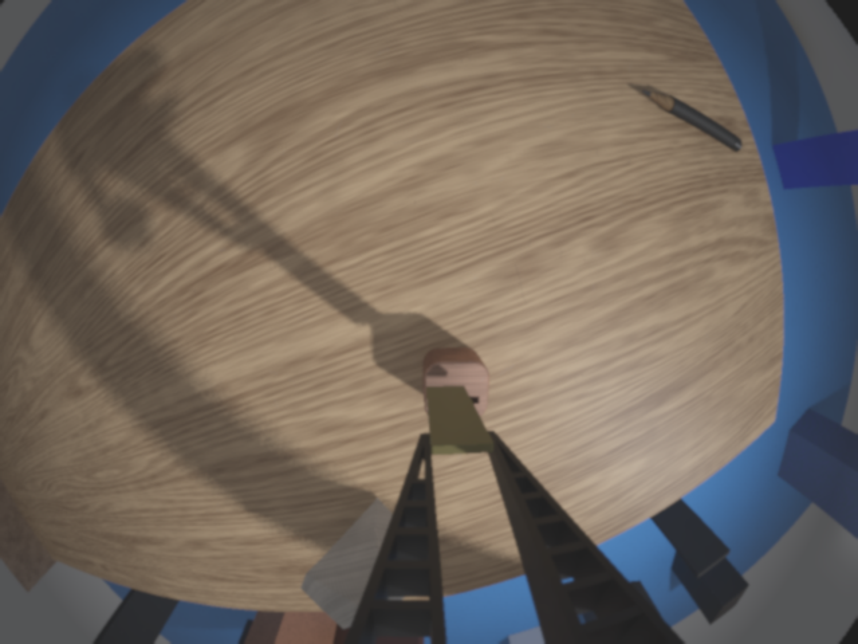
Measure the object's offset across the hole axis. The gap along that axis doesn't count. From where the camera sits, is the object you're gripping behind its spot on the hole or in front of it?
In front
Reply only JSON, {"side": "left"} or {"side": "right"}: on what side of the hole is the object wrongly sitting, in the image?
{"side": "left"}
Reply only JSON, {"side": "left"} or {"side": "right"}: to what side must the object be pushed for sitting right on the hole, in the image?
{"side": "right"}
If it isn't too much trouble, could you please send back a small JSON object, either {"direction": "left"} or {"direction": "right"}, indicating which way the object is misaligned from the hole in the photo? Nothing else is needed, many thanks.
{"direction": "left"}
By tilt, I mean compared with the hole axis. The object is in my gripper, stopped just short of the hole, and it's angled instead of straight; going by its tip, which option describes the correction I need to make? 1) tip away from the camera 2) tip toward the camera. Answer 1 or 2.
2
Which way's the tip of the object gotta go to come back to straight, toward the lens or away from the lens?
Toward
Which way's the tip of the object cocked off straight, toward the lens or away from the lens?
Away
